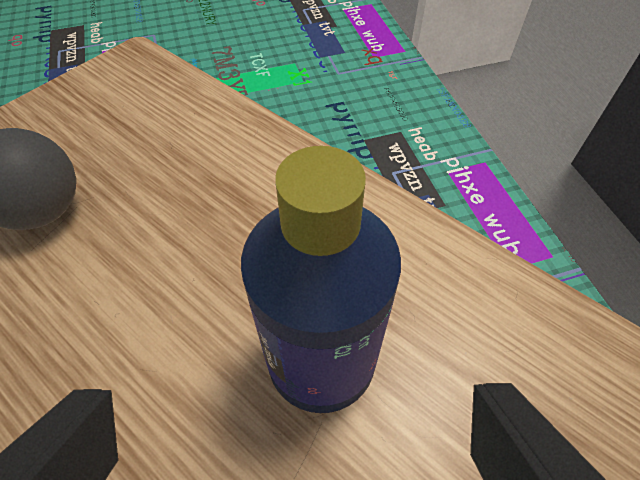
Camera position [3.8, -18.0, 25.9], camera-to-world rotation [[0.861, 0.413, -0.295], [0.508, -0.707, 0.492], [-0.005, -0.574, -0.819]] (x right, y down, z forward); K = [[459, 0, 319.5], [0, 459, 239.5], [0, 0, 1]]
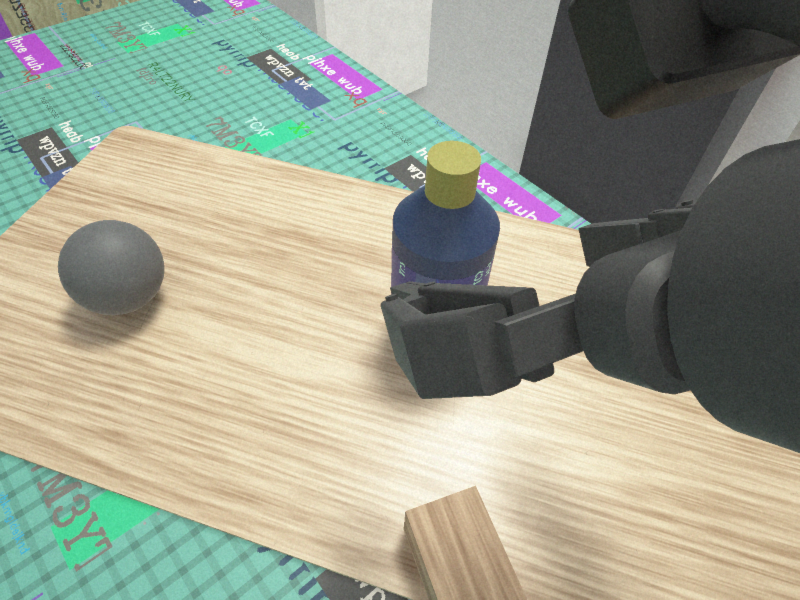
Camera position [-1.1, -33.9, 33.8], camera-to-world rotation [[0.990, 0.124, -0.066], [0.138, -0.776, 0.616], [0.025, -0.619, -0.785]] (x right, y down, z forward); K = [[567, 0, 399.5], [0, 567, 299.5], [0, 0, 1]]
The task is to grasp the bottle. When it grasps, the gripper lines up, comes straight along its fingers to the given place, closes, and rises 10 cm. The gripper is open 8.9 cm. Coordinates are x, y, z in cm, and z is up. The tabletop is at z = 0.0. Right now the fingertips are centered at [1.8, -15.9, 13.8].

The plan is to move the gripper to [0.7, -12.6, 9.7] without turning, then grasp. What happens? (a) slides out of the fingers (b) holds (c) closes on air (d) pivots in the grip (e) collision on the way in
a
